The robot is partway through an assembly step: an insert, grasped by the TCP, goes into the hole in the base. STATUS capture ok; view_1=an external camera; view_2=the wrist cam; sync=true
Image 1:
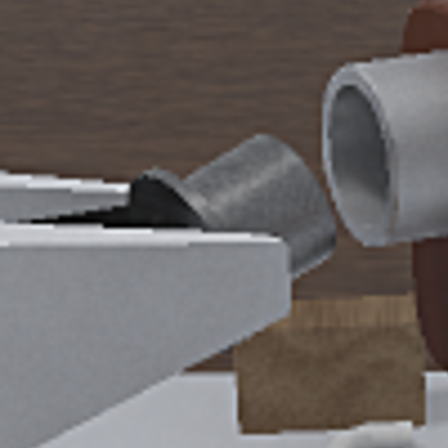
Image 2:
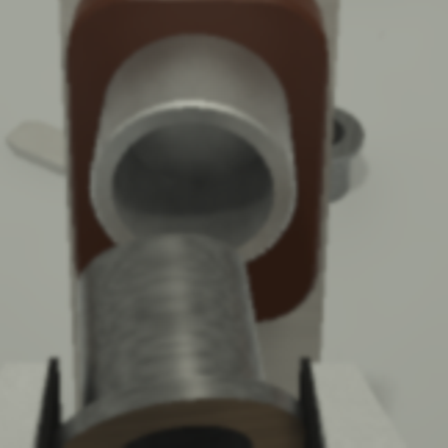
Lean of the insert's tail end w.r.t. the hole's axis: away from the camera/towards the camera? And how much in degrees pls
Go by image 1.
towards, 4°
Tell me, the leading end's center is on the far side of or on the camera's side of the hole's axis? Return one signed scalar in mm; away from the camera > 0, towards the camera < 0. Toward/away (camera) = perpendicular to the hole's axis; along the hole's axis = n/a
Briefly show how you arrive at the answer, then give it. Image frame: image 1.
Image 1: leading end at (291, 196), hole at (357, 156)
Image 2: leading end at (162, 280), hole at (192, 192)
Let g be the gap along the axis, d the offset away from image 1's camera, and s the offset downward in image 1
s ≈ 4.2 mm
In image 1 it looks 10.2 mm out along the axis: 0.92 g + 0.39 d = 10.2
In image 2 it looks -3.3 mm across the axis (right is positive): -0.96 d + 0.28 s = -3.3
Solving: g = 9.1 mm, d = 4.7 mm
Answer: 4.7
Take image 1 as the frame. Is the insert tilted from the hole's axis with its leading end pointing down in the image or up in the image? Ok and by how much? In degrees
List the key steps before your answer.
Leading end at (291, 196)
10 mm back along its center line: (236, 230)
If it were straight, that would be at (226, 207)
The difference has a component of 24.5 px down in the image
At about 7.13 px/mm, that's 24.5 / 7.13 = 3.4 mm
Its tail end leans asin(3.4 / 10) = 20° that way, so its leading end points up in the image
Answer: up, 20°
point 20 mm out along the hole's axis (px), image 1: (227, 176)
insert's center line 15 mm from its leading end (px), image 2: (176, 418)
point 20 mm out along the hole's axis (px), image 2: (188, 320)
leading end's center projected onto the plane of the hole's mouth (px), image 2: (165, 225)
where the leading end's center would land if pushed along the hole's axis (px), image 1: (349, 187)
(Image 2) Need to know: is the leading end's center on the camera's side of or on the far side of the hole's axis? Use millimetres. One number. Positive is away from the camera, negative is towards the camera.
5.4
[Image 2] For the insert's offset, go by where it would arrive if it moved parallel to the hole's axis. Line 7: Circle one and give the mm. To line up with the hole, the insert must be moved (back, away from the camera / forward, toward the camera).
Forward, toward the camera, 5.4 mm
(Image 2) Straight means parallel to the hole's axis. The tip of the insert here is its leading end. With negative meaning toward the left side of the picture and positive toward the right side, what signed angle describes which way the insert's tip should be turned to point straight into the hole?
+10°
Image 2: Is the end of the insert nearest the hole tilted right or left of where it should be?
left
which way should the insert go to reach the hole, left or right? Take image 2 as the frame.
right
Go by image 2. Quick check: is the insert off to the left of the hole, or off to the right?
It's off to the left.
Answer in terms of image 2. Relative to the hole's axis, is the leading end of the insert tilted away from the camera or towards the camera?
towards
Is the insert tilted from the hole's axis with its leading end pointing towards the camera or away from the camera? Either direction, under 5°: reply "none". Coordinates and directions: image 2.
towards
